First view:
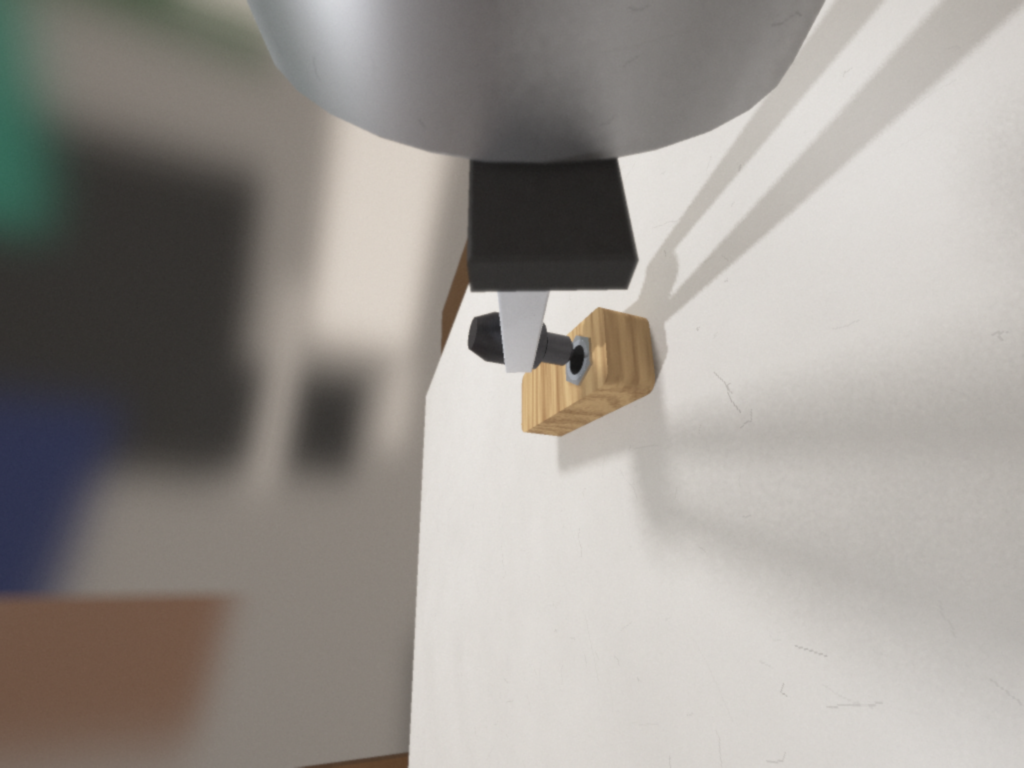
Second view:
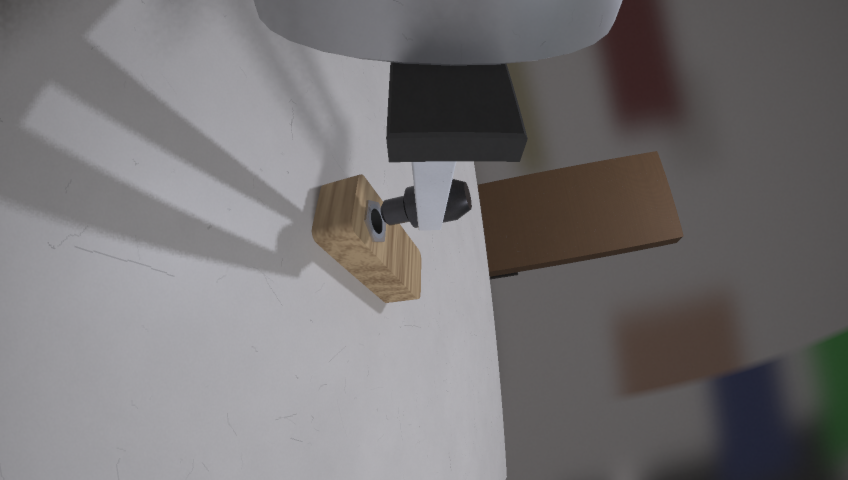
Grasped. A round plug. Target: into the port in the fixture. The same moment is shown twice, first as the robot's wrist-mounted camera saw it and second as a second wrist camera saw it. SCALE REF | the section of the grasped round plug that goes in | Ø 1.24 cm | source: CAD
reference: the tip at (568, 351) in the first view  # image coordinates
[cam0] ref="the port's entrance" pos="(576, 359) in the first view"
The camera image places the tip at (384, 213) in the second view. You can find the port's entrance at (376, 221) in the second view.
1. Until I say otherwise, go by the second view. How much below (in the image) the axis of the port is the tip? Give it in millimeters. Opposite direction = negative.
-3
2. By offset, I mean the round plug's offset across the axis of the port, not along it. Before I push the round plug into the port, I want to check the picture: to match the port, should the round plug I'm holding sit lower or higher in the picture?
lower
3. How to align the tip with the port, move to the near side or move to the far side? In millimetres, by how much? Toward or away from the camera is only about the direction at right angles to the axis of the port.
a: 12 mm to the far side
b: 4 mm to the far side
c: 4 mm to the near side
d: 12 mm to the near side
b
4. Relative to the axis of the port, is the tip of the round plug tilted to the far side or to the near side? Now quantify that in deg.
0 deg
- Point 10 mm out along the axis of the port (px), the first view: (555, 355)
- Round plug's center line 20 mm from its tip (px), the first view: (522, 342)
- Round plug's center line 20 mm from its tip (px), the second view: (424, 204)
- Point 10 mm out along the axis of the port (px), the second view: (395, 217)
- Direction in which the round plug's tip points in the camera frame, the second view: [-0.94, 0.17, 0.30]
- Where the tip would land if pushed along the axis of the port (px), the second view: (372, 216)
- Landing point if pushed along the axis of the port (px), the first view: (582, 354)
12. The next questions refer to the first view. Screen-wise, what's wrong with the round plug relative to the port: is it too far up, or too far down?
It's too far up on the screen.
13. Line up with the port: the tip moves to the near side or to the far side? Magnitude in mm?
4 mm to the far side
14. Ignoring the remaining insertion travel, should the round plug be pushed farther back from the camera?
Yes.
